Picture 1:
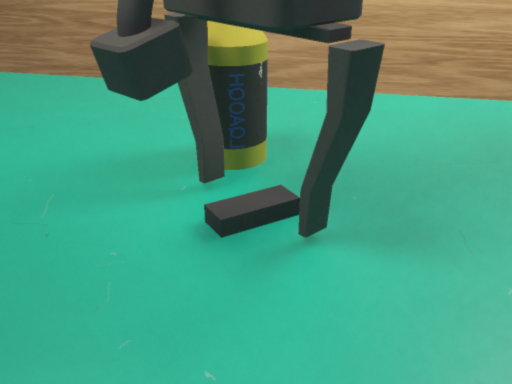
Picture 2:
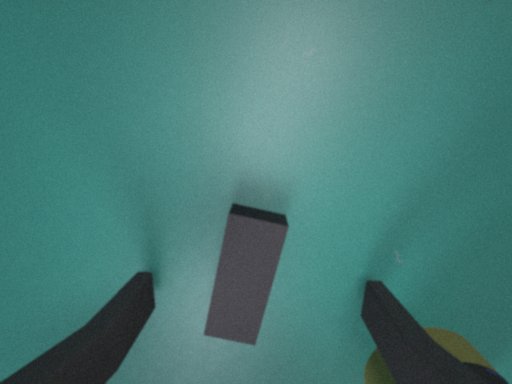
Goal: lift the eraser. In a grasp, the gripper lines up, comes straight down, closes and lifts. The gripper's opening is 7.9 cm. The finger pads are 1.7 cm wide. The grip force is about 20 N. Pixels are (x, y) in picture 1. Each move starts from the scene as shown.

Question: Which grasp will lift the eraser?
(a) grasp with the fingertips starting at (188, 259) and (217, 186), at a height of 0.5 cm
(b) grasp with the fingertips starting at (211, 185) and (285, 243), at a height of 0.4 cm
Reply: (b)
